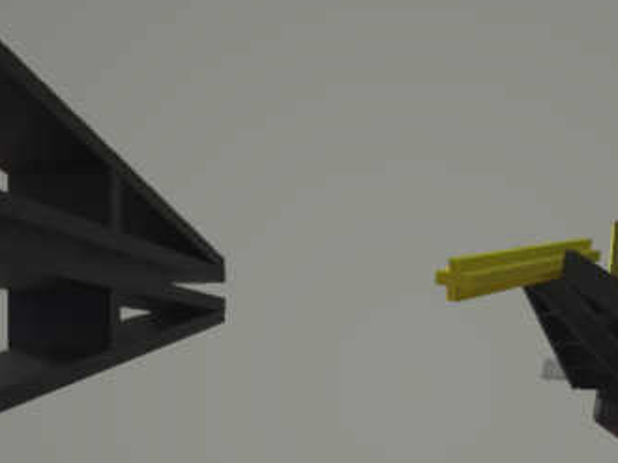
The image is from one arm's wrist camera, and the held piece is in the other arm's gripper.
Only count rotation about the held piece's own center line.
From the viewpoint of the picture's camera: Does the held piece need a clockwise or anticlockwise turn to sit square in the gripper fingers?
anticlockwise
